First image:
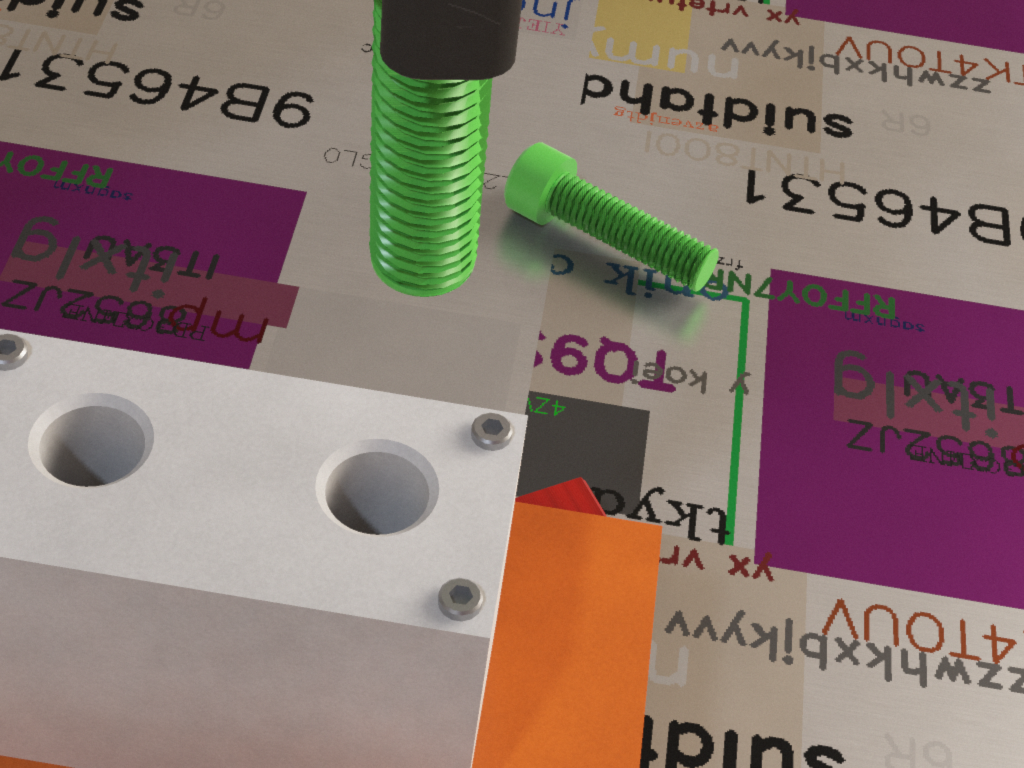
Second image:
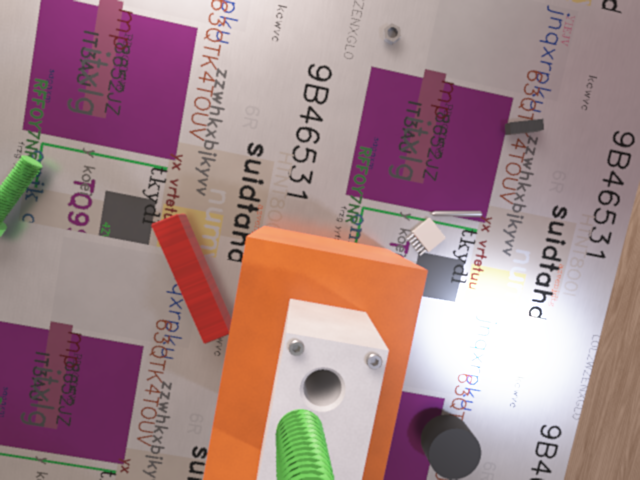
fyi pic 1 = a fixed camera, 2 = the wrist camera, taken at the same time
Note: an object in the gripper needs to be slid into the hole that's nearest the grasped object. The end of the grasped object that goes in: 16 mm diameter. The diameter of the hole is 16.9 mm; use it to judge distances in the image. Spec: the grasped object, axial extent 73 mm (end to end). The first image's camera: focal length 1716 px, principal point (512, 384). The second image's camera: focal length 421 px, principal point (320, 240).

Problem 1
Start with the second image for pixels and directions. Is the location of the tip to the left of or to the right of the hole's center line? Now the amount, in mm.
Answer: 9.7 mm left

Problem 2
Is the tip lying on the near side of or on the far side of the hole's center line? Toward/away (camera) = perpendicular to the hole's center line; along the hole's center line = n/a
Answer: near side

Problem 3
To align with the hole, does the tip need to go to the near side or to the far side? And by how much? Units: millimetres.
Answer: 5.8 mm to the far side
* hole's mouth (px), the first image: (377, 486)
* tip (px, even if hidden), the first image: (422, 258)
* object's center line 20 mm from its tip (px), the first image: (427, 163)
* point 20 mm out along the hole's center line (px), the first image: (381, 407)
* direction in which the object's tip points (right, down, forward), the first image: [-0.08, 0.60, 0.80]
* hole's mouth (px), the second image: (322, 389)
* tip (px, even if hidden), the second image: (299, 430)
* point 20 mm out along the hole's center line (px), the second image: (325, 412)
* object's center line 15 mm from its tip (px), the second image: (302, 458)
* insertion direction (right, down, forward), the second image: [-0.05, -0.08, 1.00]
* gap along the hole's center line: 42.2 mm
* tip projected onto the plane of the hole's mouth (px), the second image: (299, 378)
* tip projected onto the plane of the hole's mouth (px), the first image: (409, 439)

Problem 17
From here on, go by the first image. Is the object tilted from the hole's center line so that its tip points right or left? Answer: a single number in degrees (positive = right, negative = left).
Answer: 1

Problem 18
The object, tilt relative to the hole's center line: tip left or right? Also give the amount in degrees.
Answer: 1° right
